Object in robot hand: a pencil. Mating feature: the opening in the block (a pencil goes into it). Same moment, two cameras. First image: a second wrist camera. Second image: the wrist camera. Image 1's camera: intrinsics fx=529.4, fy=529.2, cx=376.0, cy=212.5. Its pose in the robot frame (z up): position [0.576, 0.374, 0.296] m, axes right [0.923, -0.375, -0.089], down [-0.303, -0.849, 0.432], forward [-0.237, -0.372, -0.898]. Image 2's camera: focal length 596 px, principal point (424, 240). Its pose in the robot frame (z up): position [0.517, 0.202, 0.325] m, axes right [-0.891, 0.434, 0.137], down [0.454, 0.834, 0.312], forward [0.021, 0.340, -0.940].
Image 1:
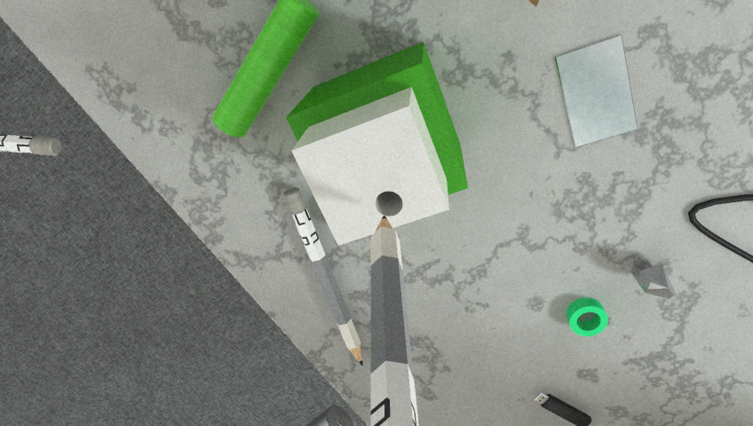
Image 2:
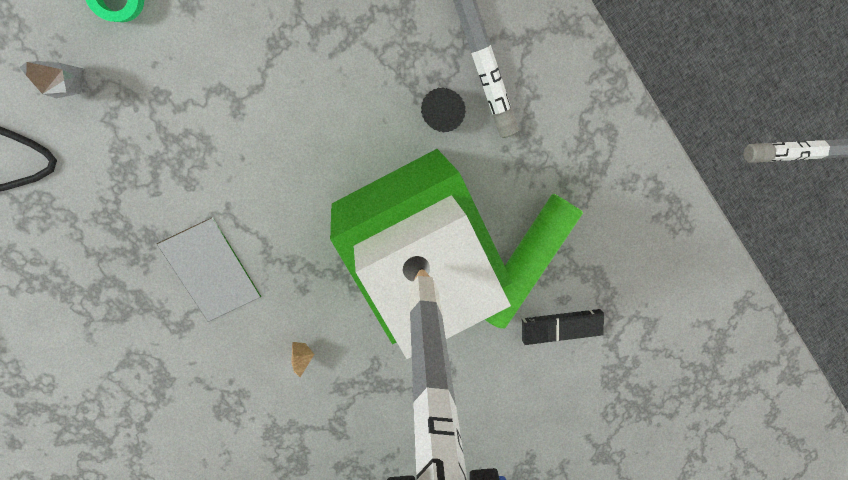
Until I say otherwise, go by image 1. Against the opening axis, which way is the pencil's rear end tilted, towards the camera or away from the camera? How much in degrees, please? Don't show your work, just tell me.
1° towards

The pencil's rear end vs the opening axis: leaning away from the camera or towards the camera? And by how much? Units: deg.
1° towards

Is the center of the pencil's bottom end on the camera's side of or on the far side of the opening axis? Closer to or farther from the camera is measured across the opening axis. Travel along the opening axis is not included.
Far side

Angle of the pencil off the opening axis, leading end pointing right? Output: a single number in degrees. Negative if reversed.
-5

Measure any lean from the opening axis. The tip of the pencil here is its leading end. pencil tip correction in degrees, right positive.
5
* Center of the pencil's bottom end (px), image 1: (384, 216)
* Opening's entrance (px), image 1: (389, 203)
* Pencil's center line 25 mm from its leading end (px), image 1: (385, 246)
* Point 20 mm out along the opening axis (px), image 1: (385, 225)
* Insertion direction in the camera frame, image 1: [0.09, -0.43, 0.90]
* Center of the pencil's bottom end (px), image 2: (421, 268)
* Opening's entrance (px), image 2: (416, 269)
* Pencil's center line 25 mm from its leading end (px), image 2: (424, 294)
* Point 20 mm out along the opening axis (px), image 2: (423, 287)
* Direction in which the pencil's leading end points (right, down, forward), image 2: [-0.04, -0.33, 0.94]
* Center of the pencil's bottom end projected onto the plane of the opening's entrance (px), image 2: (419, 262)
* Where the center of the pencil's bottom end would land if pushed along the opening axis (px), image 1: (385, 209)
